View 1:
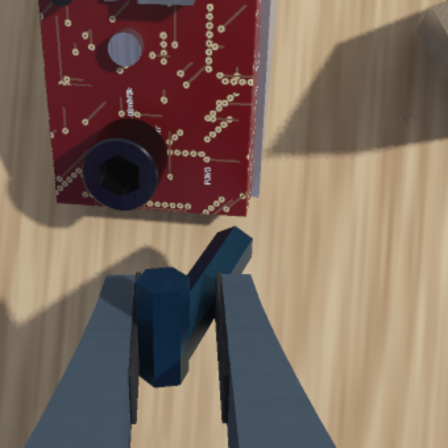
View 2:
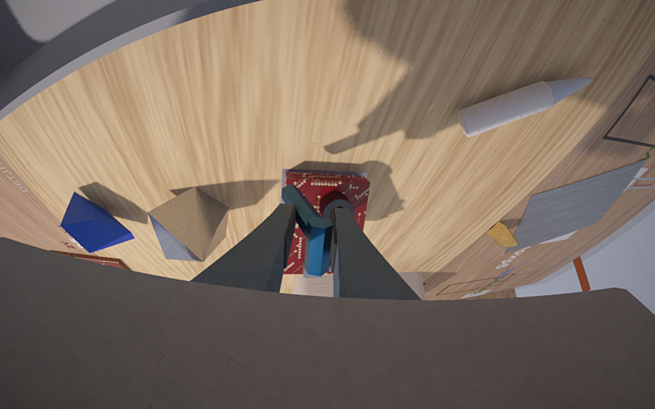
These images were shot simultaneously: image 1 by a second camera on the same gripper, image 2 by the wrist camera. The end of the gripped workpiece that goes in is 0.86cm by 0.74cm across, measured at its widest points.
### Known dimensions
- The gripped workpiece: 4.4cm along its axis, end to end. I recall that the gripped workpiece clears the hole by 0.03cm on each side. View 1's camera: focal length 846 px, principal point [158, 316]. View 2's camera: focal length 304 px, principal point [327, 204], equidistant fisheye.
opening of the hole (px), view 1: [119, 176]
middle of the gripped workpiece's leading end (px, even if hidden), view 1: [235, 243]
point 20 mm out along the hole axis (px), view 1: [95, 222]
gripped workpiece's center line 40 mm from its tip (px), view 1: [163, 352]
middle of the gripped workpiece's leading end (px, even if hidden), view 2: [289, 192]
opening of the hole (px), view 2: [338, 214]
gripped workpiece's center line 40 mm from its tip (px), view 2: [319, 234]
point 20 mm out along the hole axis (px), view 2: [348, 233]
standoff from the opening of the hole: 3.2 mm
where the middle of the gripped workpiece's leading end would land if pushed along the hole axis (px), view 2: [289, 190]
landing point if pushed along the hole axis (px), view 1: [236, 236]
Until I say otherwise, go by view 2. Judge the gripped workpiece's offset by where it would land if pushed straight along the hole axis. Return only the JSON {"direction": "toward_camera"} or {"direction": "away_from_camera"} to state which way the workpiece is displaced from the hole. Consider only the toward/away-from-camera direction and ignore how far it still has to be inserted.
{"direction": "toward_camera"}
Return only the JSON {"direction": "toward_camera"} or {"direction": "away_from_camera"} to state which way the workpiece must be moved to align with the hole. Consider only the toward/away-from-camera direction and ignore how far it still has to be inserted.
{"direction": "away_from_camera"}
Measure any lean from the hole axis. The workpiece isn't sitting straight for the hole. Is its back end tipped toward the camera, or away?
Away
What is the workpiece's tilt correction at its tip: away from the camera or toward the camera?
The tip needs 5° away from the camera.
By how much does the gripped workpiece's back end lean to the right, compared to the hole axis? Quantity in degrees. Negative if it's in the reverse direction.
10
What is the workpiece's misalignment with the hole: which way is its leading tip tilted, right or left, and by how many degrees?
Left, 10 degrees
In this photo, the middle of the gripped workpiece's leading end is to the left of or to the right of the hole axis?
left
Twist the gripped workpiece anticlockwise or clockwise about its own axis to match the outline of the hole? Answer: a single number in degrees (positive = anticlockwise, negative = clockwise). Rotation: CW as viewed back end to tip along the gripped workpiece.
0
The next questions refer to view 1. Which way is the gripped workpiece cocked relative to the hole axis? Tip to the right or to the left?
right
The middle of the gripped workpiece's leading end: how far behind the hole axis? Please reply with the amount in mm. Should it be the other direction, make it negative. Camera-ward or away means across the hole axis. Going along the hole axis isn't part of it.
3.6
